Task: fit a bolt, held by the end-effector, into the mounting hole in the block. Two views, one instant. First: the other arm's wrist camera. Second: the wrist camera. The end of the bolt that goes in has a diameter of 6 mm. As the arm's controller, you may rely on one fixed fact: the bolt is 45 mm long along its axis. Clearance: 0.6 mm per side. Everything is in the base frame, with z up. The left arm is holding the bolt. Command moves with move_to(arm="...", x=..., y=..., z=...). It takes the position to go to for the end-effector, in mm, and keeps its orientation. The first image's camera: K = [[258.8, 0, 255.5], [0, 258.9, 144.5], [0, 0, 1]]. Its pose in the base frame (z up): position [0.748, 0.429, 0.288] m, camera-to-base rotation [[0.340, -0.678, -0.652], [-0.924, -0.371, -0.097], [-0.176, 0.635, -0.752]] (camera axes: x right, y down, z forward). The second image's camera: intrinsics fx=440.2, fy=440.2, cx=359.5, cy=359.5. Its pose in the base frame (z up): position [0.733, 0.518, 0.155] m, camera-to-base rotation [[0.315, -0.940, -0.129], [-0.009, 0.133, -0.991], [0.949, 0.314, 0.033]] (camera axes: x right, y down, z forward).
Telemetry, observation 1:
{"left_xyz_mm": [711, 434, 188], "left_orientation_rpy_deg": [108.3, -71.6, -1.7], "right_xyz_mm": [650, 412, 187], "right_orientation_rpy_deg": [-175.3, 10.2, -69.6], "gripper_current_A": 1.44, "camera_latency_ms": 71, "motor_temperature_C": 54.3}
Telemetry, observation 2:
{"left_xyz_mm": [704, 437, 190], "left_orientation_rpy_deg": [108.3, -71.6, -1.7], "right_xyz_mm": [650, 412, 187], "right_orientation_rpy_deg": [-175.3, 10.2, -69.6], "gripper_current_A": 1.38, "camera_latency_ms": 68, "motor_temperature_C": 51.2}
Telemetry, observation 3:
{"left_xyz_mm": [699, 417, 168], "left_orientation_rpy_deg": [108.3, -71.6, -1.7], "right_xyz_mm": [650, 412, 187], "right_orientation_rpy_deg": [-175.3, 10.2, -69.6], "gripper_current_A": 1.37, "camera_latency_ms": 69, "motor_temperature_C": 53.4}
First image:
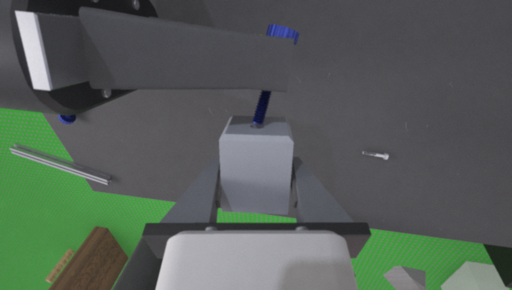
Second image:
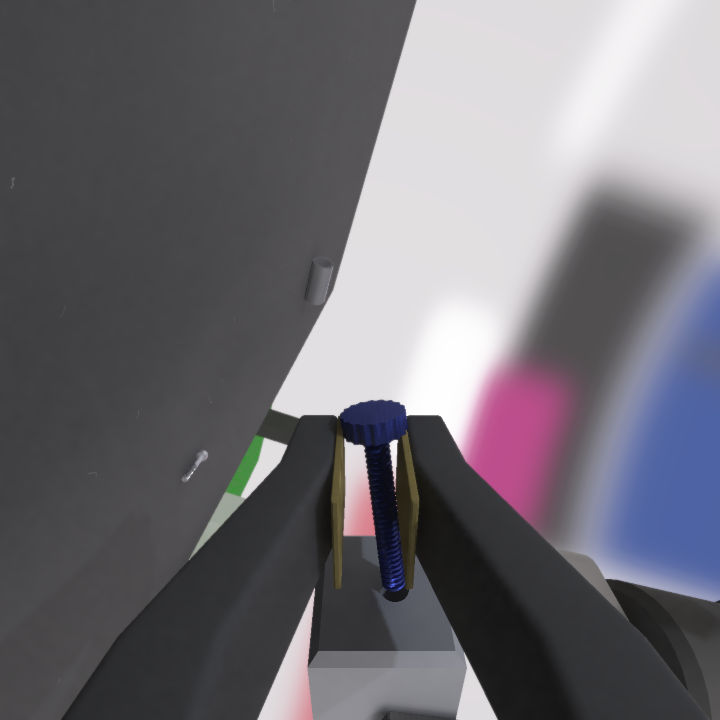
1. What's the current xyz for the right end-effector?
[650, 412, 187]
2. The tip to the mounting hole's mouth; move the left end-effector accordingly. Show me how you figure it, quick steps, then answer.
Now at [699, 417, 168]
Move by [-1, 0, 1]
x: 699 - 1 = 698
y: 417 + 0 = 417
z: 168 + 1 = 169
Final answer: move_to(arm="left", x=698, y=417, z=169)
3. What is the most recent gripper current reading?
1.37 A
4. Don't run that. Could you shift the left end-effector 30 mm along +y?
move_to(arm="left", x=699, y=447, z=168)
